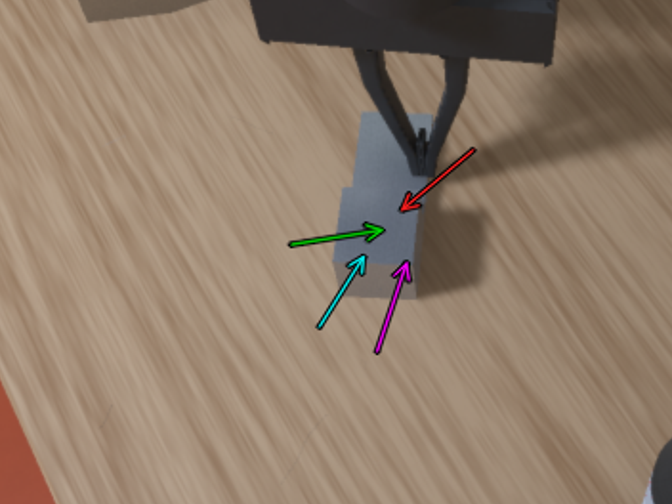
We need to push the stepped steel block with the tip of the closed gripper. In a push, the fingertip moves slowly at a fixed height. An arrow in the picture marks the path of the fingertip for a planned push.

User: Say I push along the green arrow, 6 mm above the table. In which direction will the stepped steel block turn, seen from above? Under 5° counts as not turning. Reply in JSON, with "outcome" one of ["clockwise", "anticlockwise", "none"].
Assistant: {"outcome": "none"}
